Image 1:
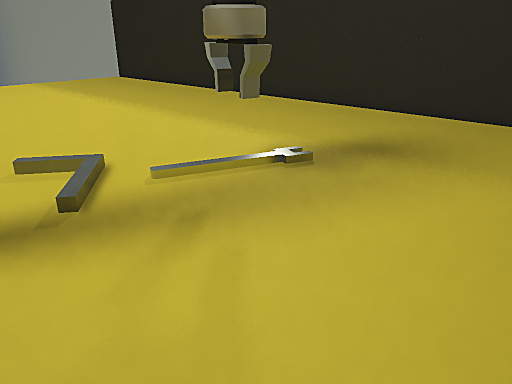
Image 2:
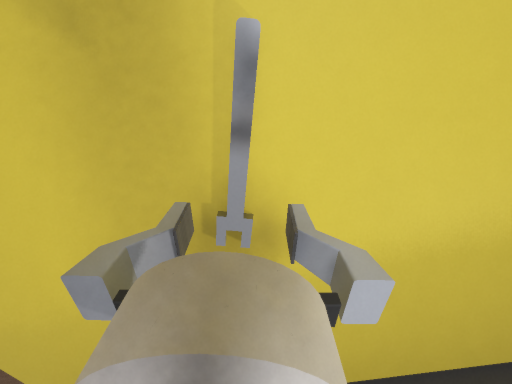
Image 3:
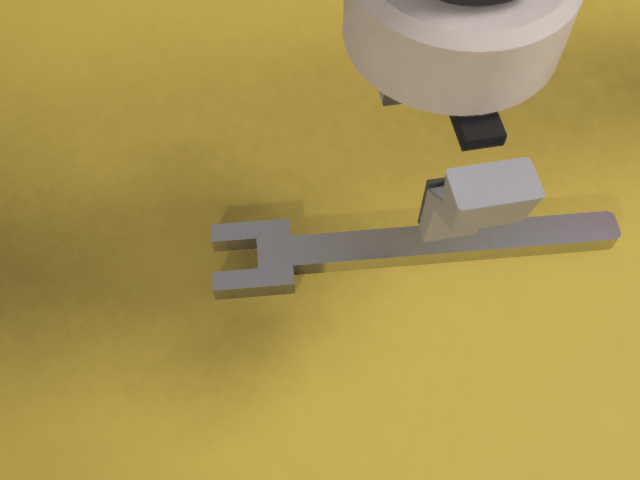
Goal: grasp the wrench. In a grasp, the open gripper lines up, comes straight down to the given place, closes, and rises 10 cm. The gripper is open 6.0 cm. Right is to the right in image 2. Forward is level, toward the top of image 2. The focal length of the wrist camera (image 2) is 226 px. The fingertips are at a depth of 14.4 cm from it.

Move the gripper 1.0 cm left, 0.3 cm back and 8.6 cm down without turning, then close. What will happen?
It's held firmly, and lifts cleanly.

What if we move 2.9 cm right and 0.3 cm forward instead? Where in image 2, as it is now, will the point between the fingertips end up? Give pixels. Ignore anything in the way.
[286, 213]

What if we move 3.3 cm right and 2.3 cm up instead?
[296, 242]

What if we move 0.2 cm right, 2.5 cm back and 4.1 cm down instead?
[246, 213]

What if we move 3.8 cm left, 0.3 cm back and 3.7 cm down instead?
[194, 193]

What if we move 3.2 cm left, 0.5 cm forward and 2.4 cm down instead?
[197, 192]

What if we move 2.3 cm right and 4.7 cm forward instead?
[279, 144]

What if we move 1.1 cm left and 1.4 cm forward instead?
[221, 199]

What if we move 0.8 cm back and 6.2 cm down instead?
[244, 184]
